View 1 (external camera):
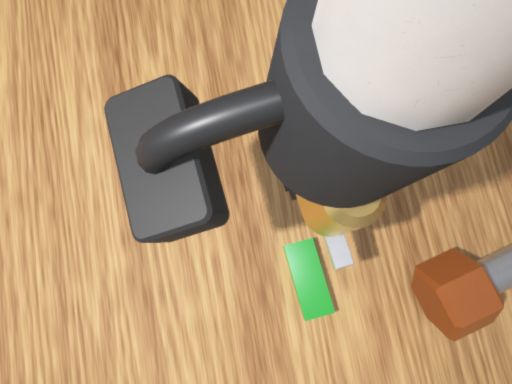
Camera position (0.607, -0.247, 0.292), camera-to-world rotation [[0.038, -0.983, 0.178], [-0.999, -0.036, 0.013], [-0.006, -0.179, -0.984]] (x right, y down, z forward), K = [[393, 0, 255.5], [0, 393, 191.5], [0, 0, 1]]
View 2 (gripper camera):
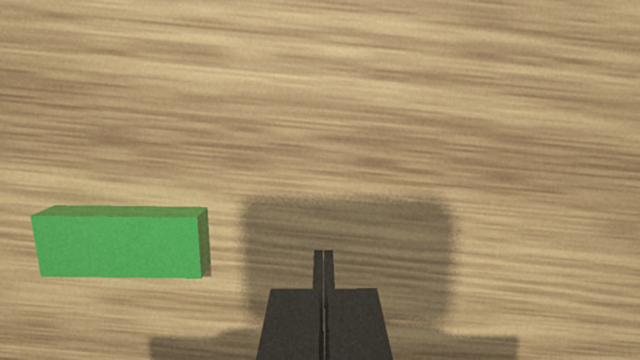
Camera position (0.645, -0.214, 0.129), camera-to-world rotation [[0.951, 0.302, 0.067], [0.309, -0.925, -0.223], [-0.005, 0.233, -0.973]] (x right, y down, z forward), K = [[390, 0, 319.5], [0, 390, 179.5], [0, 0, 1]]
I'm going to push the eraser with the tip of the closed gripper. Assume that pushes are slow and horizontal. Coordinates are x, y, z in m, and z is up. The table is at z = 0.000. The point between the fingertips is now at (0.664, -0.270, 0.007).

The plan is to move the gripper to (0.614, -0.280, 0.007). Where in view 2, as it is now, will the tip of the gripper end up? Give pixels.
(172, 248)

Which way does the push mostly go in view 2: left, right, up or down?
left

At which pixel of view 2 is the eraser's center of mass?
(126, 241)

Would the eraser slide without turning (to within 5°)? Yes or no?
Yes
